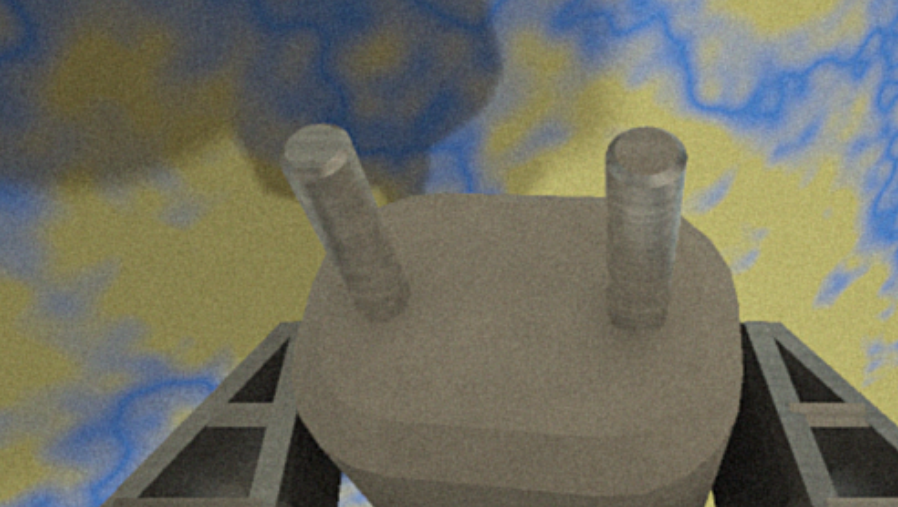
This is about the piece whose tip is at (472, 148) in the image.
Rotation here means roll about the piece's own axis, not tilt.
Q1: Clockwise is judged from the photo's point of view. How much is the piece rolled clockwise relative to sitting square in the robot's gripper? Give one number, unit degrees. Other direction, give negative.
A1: +8
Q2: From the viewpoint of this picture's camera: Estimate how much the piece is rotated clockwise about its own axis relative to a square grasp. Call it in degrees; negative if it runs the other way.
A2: +8
